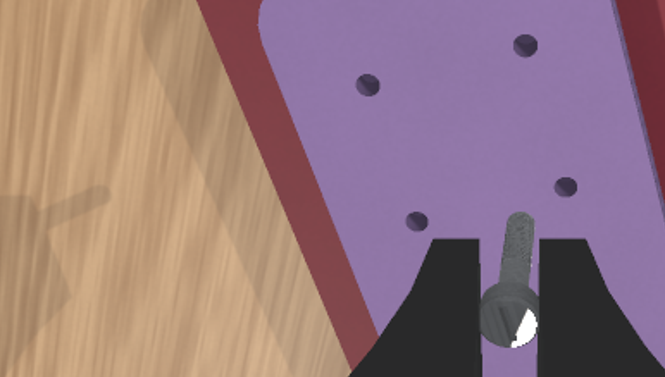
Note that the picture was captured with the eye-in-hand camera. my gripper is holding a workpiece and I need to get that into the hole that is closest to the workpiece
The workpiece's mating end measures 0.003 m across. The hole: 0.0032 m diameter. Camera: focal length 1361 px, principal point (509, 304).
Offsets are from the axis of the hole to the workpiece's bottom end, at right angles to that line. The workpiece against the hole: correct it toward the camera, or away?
toward the camera

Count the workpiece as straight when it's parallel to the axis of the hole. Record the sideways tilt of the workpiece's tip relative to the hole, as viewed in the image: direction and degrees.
Right, 3°

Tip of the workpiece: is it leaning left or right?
Right.

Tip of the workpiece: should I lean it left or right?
Left.
